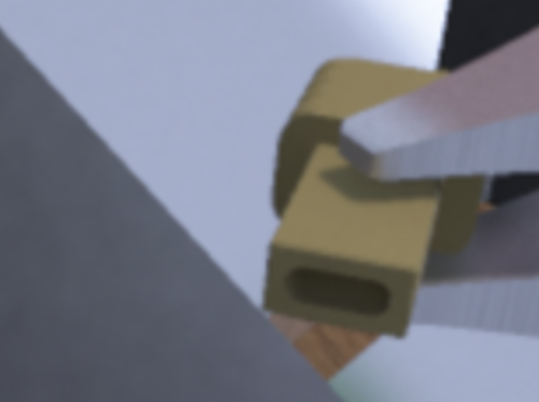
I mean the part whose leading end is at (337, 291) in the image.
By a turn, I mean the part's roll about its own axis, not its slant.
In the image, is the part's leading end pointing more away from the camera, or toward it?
toward

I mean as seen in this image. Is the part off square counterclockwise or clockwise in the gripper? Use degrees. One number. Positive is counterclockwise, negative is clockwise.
0.0
